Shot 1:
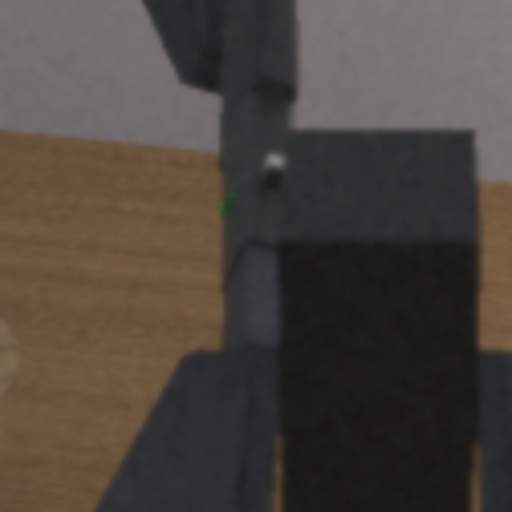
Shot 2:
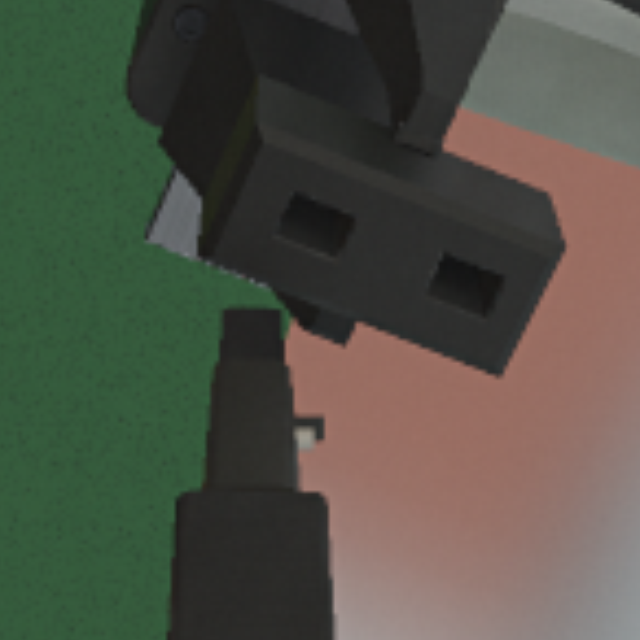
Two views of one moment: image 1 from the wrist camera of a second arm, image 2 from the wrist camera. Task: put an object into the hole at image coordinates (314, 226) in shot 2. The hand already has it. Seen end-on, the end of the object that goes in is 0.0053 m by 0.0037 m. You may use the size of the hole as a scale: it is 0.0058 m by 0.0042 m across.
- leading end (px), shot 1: [254, 366]
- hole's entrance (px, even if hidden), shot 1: [381, 358]
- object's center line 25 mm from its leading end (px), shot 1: [257, 189]
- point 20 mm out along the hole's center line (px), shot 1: [382, 219]
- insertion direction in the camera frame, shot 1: [0.00, 0.46, -0.89]
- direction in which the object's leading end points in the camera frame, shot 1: [0.05, 0.49, -0.87]
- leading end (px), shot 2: [251, 321]
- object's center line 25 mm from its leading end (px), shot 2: [251, 454]
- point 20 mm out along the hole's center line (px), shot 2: [317, 310]
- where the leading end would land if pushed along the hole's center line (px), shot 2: [252, 316]
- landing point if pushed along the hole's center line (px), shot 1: [253, 375]

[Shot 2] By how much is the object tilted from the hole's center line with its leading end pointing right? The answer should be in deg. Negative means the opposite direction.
-1

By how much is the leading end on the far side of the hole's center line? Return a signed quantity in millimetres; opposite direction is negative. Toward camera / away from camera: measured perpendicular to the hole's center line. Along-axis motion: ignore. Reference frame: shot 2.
8

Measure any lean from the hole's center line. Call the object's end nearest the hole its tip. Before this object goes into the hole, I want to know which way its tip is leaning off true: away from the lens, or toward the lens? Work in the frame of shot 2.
Toward the lens

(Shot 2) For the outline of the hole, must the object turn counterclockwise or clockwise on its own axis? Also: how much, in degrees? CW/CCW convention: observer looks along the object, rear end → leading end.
22 degrees clockwise

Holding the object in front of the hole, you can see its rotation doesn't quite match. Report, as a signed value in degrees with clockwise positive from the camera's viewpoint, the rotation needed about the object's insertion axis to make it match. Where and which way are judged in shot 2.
+22 degrees
